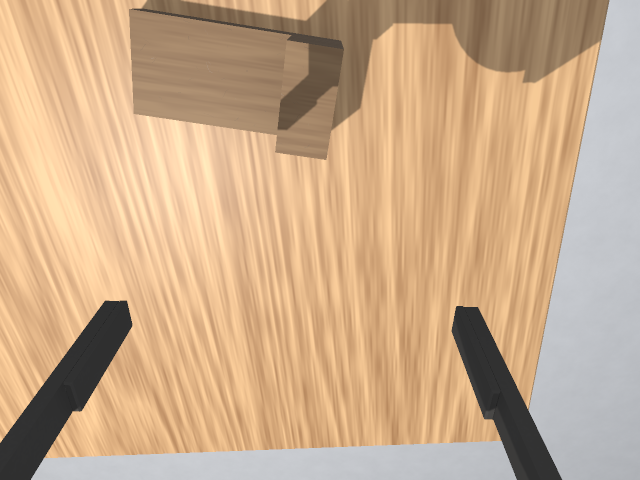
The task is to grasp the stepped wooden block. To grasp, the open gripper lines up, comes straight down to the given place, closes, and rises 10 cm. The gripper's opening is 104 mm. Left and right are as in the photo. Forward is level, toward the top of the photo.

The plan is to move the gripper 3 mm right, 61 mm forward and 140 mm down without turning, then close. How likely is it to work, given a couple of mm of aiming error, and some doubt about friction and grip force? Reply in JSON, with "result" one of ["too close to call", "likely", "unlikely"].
{"result": "likely"}

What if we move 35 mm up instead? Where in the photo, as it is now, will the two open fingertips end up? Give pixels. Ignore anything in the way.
[78, 395] and [487, 403]

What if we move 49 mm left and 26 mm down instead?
[28, 268] and [305, 273]
